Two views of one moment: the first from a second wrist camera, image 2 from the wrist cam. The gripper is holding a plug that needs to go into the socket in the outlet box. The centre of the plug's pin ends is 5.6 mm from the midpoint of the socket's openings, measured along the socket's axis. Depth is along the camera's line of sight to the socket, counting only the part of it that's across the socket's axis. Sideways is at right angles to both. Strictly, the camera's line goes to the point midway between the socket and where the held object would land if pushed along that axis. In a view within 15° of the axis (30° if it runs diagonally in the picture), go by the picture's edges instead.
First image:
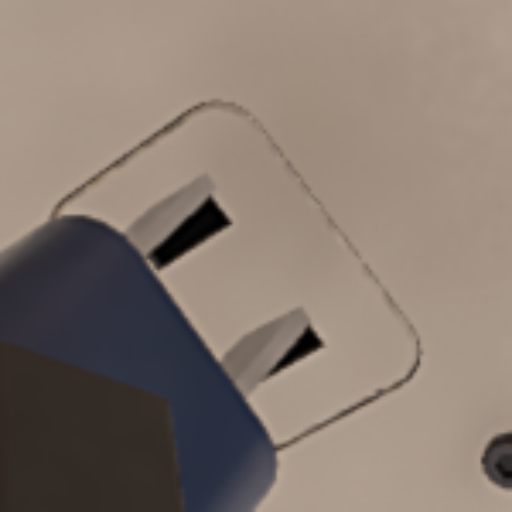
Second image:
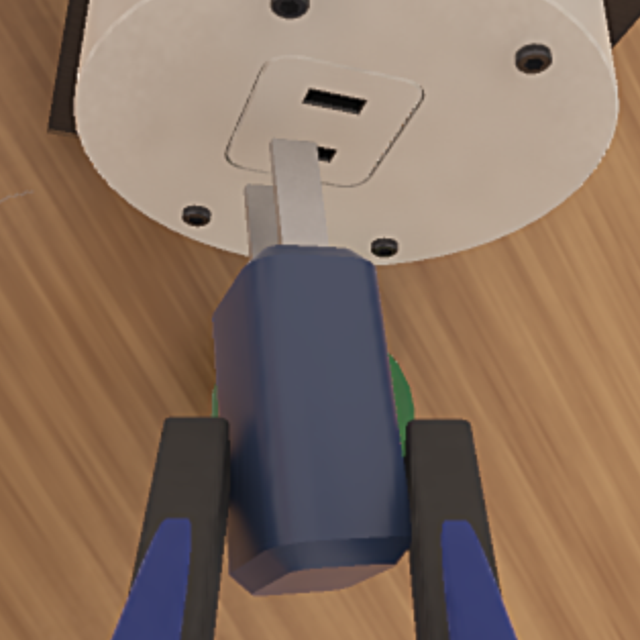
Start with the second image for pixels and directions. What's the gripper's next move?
Swing the plug's back end 7° left and 4° to the near side, pivoting on its tip. Move the plug 6 mm right and 1 mm to the near side. Then push it straight in.
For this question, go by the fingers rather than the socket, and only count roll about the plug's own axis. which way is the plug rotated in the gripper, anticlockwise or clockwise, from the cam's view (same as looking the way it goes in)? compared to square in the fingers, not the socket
clockwise
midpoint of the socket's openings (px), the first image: (227, 291)
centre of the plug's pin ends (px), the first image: (232, 261)
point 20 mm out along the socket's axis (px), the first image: (143, 403)
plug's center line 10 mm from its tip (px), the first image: (175, 320)
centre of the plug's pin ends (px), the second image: (278, 164)
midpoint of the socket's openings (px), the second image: (320, 127)
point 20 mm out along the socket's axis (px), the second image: (318, 250)
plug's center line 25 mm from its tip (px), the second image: (295, 331)
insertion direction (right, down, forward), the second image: [0.00, -0.87, 0.50]
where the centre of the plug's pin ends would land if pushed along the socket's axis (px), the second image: (279, 131)
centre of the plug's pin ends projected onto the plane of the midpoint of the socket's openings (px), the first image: (253, 233)
